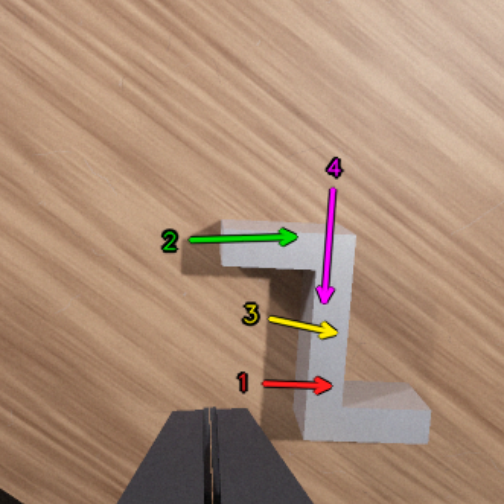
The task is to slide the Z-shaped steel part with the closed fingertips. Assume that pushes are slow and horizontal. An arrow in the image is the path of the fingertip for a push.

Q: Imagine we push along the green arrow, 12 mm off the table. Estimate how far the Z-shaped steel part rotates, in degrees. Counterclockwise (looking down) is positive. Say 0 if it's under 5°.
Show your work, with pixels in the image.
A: The push goes from (191, 240) to (294, 236).
In the image, it goes mostly right.
The center of mass is at (322, 328).
The push's line passes above the center of mass.
Pushing right, above the center of mass, turns it clockwise.
Answer: -25
